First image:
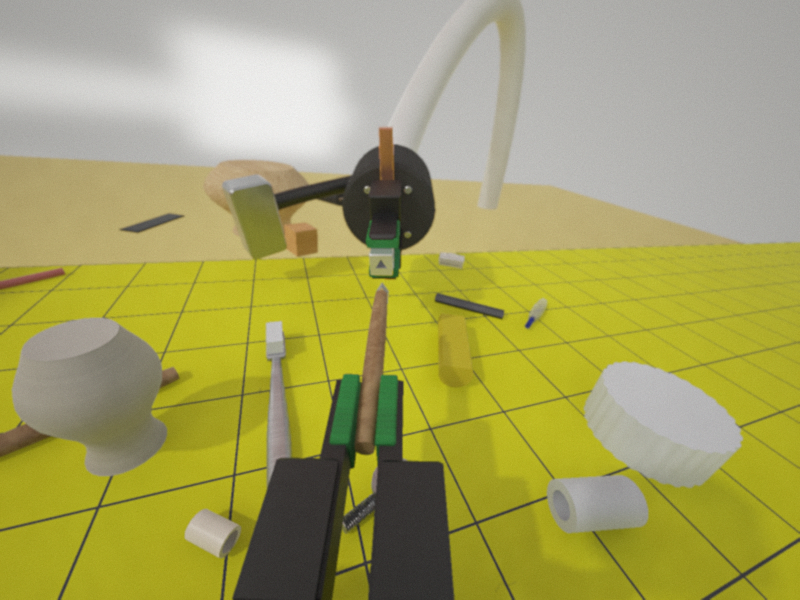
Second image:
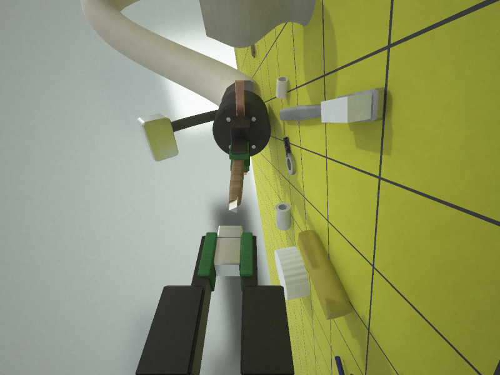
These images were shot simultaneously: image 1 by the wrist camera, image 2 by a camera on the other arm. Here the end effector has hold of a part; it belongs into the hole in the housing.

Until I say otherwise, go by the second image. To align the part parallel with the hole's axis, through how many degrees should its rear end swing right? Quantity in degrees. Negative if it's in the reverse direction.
0

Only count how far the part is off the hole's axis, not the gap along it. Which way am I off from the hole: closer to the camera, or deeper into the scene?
Deeper into the scene.

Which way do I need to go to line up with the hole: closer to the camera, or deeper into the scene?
Closer to the camera.

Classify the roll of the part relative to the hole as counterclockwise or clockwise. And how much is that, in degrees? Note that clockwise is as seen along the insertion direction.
1° clockwise

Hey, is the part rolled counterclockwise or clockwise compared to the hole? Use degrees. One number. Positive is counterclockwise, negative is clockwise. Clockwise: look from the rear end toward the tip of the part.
-1
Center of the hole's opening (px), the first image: (381, 265)
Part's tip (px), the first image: (382, 287)
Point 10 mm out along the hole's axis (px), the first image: (379, 275)
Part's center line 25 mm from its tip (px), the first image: (378, 321)
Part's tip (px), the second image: (234, 210)
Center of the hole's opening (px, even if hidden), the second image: (231, 232)
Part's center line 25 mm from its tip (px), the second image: (236, 187)
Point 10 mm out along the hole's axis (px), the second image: (232, 219)
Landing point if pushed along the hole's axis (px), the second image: (232, 234)
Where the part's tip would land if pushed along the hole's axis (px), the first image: (384, 266)
